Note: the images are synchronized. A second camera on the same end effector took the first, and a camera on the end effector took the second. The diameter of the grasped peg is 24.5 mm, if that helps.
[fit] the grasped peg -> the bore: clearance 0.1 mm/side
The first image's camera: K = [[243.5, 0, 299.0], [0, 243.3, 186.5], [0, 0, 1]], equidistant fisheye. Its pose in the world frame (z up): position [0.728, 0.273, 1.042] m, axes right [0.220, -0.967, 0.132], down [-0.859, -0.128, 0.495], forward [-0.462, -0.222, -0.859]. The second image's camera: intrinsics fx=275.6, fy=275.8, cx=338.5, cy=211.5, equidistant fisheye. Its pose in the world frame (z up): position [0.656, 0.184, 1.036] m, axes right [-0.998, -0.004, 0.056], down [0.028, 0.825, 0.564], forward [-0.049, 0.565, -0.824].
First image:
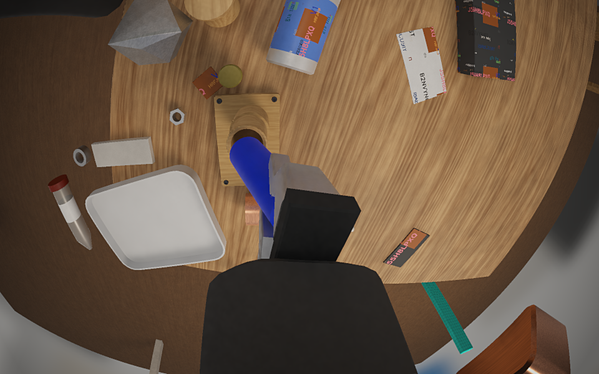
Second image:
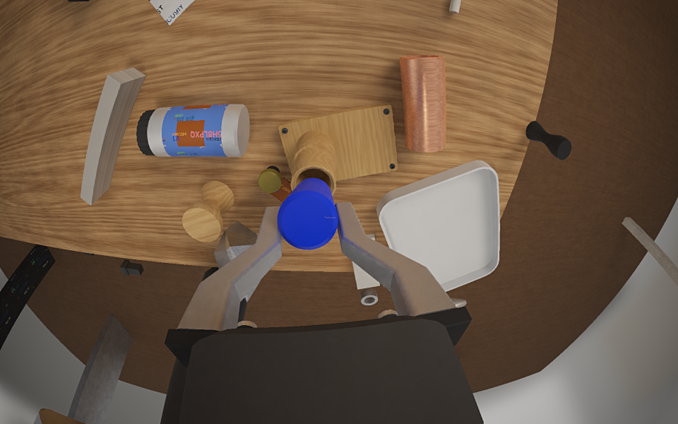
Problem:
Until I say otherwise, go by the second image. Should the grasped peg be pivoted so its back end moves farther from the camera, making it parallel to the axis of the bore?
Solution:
yes
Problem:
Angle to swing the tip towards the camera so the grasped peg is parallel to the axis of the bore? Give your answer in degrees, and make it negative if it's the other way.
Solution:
23
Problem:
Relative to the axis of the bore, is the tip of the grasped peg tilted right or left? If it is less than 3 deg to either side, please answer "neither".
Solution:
neither
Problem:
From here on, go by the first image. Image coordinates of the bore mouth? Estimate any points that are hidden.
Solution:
(246, 145)
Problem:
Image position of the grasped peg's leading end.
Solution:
(245, 152)
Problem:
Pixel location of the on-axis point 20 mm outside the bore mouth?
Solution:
(244, 155)
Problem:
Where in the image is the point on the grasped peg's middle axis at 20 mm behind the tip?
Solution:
(255, 165)
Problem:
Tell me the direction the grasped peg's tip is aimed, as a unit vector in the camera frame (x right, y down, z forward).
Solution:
[-0.50, -0.51, 0.70]
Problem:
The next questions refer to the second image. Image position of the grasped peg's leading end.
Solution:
(312, 196)
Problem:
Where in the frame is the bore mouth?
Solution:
(313, 186)
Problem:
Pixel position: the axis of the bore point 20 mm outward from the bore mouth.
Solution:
(312, 201)
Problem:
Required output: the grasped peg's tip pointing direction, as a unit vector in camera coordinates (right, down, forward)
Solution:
[-0.06, -0.20, 0.98]
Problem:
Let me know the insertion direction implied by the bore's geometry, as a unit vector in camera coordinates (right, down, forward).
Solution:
[-0.06, -0.56, 0.82]
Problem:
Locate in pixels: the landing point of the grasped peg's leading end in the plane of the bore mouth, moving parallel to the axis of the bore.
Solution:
(313, 185)
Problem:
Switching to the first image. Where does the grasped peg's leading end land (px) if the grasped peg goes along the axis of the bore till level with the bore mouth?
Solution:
(246, 145)
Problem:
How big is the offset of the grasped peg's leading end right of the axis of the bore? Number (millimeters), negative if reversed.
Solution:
0
